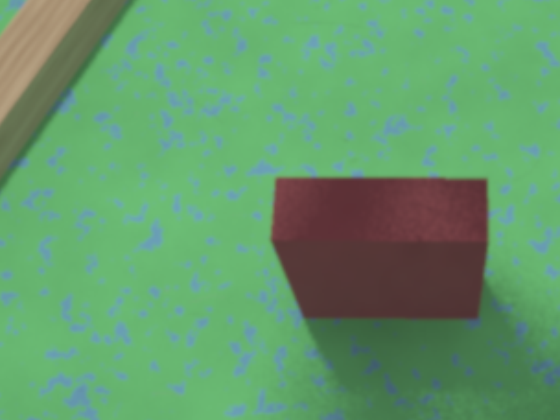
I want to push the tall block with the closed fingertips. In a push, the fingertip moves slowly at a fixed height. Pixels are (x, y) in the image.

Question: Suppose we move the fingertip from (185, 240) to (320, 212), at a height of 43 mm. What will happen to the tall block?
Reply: It slides, and turns clockwise by about 10° (seen from above).
